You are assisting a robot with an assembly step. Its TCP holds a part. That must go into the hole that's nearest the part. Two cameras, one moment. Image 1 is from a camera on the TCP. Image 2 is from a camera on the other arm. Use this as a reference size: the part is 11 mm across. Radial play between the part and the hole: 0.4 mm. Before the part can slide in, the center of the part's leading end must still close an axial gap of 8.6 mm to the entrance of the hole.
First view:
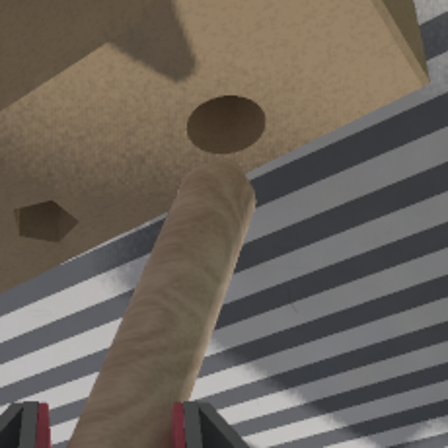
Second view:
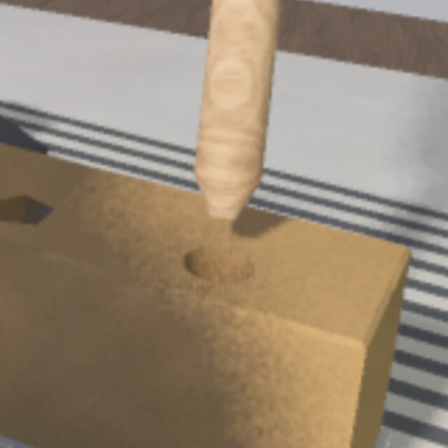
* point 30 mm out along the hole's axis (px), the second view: (238, 96)
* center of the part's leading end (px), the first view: (227, 171)
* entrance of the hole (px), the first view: (226, 125)
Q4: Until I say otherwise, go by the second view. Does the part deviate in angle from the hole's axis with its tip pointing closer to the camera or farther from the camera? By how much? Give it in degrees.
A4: closer, 22°
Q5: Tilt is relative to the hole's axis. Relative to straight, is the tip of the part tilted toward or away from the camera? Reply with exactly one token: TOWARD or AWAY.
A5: TOWARD
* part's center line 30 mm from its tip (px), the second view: (243, 32)
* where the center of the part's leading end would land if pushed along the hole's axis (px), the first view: (224, 126)
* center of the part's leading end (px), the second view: (223, 217)
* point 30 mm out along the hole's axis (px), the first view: (238, 294)
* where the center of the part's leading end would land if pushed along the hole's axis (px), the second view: (217, 263)
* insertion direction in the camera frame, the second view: [-0.04, 0.93, 0.36]
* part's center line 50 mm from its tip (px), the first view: (128, 426)
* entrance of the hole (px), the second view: (218, 264)
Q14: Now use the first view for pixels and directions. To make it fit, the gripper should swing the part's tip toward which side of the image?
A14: Left
